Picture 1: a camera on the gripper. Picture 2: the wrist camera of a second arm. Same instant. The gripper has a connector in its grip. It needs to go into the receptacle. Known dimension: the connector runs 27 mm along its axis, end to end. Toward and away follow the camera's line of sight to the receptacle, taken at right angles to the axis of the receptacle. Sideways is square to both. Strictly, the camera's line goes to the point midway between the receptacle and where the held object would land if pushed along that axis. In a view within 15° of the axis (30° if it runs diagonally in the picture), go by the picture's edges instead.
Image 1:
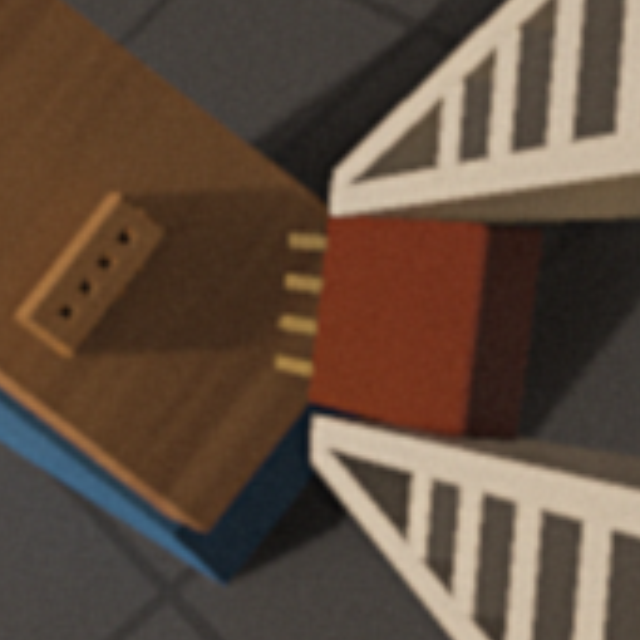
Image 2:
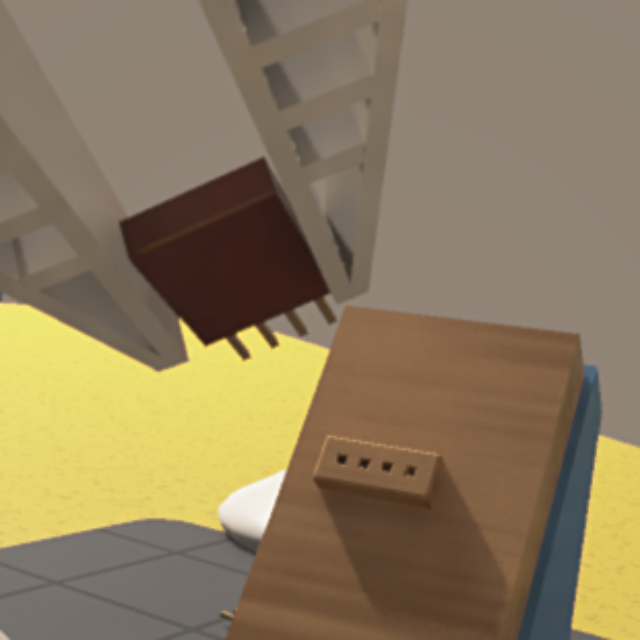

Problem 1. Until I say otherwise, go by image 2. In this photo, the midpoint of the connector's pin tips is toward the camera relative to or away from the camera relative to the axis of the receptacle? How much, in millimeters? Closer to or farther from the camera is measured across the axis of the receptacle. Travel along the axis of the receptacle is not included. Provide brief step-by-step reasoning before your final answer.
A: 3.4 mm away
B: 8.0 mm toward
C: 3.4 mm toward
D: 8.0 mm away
Image 2: tip at (289, 337), receptacle at (375, 465)
Image 1: tip at (289, 301), receptacle at (96, 275)
Let g be the gap along the axis, d the offset away from image 2's camera, and s the offset to the right in image 2
s ≈ -2.5 mm
In image 2 it looks 17.1 mm out along the axis: 0.5 g + 0.86 d + 0.01 s = 17.1
In image 1 it looks 15.7 mm out along the axis: 0.31 g - 0.95 d - 0.04 s = 15.7
Solving: g = 40.0 mm, d = -3.4 mm
So: C
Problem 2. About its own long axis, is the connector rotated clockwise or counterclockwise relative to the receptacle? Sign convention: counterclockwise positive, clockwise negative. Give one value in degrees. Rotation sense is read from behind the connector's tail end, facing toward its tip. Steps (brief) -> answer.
Across its tip, its midline runs from (242, 357) to (336, 317)
Matched to the receptacle, that would run from (243, 331) to (336, 344)
So it's rolled about 33° counterclockwise
So: 33
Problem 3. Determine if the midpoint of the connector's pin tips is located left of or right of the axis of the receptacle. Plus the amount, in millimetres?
2.5 mm left
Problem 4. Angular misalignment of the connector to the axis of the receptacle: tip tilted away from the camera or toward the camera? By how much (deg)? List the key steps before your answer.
Tip at (289, 337)
20 mm back along its center line: (222, 245)
If it were straight, that would be at (230, 225)
The difference has a component of 13.8 px toward the camera
At about 7.64 px/mm, that's 13.8 / 7.64 = 1.8 mm
Its tail end leans asin(1.8 / 20) = 5° that way, so its tip points away from the camera
So: 5° away
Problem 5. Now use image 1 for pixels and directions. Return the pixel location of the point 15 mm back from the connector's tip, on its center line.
(395, 318)
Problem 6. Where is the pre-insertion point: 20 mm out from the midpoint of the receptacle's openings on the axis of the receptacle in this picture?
(163, 274)
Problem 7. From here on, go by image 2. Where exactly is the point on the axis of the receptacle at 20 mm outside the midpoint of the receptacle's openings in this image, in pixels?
(341, 394)
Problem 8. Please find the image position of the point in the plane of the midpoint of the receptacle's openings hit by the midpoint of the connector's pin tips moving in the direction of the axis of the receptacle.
(368, 491)
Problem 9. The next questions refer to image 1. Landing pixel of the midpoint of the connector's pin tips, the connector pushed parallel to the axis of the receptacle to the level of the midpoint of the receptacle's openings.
(128, 296)
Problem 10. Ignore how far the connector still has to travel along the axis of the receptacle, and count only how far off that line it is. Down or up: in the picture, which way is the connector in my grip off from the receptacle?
down
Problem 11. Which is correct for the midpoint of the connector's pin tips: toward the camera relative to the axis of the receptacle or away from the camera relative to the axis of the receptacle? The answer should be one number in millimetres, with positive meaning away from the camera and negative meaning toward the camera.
3.5
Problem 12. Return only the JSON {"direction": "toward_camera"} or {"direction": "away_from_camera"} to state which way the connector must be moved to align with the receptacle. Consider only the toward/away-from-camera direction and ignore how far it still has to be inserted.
{"direction": "toward_camera"}
